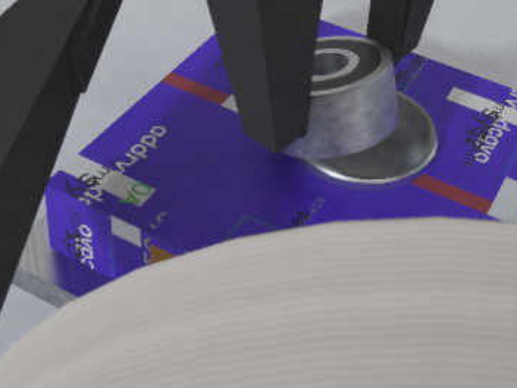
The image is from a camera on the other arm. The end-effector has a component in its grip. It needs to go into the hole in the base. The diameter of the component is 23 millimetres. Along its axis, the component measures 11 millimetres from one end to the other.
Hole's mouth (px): [364, 128]
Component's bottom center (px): [331, 122]
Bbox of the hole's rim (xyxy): [297, 85, 431, 175]
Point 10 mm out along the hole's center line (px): [370, 82]
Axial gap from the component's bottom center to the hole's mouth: 3.6 mm
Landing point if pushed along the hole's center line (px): [330, 138]
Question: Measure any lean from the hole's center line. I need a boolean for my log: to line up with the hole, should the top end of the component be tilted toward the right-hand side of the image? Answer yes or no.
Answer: yes
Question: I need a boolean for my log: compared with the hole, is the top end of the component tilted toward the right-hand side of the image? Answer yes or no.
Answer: no
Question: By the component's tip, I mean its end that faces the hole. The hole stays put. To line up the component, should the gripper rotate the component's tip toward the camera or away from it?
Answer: Rotate the tip 11° away from the camera.
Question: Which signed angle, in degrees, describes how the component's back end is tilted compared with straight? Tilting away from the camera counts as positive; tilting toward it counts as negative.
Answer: +11°
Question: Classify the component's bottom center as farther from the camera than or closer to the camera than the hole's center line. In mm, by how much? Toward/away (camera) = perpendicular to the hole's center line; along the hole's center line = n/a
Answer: 3.8 mm closer
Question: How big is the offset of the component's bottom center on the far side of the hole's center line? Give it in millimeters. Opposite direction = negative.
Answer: -3.8
